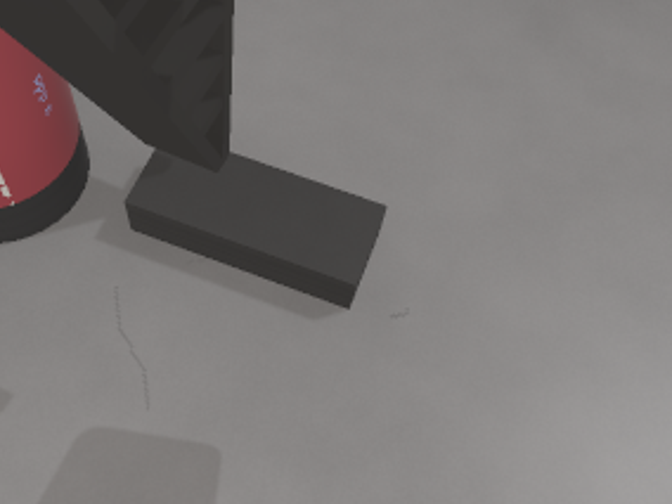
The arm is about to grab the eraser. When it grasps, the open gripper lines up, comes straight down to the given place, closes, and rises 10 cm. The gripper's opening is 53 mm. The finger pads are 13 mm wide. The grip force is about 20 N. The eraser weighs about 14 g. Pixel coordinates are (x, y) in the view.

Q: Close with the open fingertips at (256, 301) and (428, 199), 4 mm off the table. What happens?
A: It's held firmly, and lifts cleanly.
